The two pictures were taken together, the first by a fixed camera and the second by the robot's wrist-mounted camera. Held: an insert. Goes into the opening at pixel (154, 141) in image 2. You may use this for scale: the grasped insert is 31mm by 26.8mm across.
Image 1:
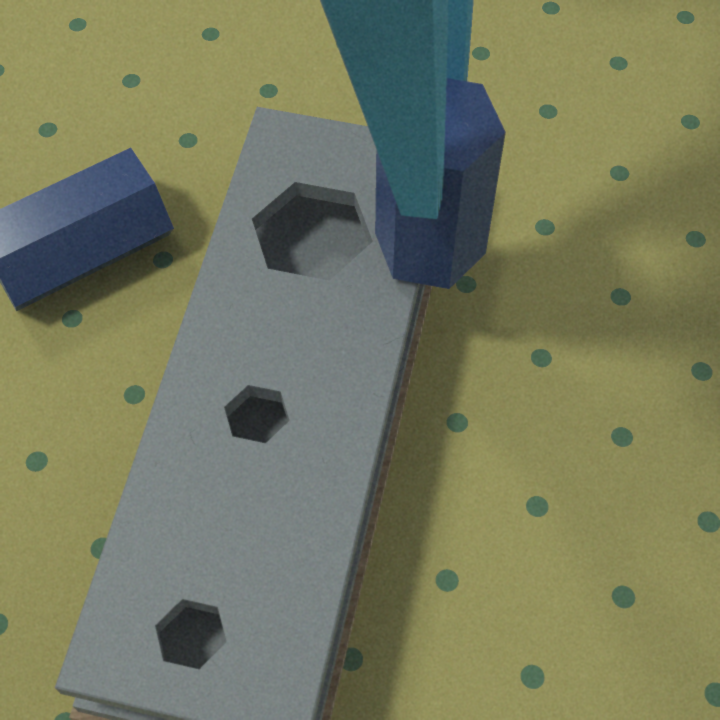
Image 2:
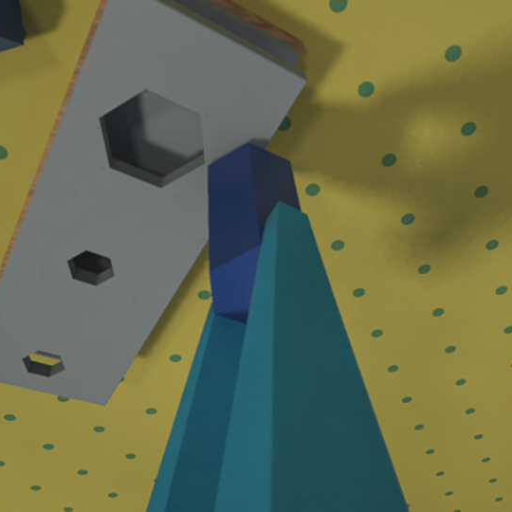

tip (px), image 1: [430, 243]
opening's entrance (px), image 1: [311, 230]
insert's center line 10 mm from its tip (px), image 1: [432, 222]
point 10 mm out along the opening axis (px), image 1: [310, 208]
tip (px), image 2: [250, 183]
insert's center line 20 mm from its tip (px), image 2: [254, 219]
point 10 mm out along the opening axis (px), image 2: [151, 158]
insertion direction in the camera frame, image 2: [-0.12, -0.65, 0.75]
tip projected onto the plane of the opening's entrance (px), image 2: [249, 179]
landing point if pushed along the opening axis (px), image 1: [429, 248]
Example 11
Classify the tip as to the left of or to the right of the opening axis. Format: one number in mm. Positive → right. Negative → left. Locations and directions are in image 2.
31
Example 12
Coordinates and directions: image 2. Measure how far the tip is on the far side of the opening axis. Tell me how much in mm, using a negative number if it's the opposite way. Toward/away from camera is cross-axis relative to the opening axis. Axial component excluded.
13
